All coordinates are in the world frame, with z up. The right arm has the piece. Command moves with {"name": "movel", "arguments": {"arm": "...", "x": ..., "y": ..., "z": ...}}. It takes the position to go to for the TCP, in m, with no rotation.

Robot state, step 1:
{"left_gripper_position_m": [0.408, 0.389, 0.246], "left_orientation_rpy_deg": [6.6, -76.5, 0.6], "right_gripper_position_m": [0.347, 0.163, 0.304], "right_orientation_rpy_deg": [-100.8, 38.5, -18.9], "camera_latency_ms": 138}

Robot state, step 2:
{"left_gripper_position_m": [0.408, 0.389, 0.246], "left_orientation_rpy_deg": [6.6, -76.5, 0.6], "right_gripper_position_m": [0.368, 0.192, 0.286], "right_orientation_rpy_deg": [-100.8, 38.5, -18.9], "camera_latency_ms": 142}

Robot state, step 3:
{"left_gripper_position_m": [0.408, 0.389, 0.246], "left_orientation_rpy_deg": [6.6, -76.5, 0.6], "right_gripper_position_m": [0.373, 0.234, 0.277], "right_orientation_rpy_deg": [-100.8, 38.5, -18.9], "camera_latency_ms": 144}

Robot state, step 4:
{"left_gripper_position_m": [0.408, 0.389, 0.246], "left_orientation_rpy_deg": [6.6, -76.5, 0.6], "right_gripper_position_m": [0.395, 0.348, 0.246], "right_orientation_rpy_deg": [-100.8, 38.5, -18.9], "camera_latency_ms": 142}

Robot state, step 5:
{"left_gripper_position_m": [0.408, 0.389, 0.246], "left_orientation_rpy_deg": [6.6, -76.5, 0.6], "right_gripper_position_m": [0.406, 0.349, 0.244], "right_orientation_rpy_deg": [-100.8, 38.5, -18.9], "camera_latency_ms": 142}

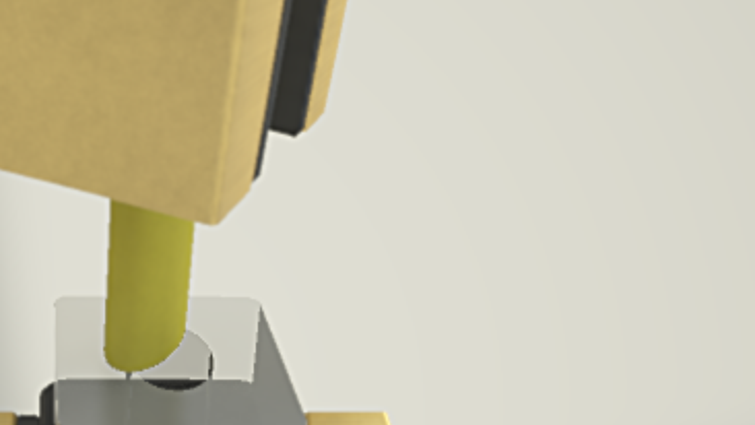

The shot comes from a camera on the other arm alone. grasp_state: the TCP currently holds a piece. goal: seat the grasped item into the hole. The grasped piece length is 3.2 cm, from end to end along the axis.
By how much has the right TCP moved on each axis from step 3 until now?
[0.033, 0.115, -0.033]
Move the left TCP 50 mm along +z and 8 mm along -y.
{"name": "movel", "arguments": {"arm": "left", "x": 0.408, "y": 0.381, "z": 0.296}}
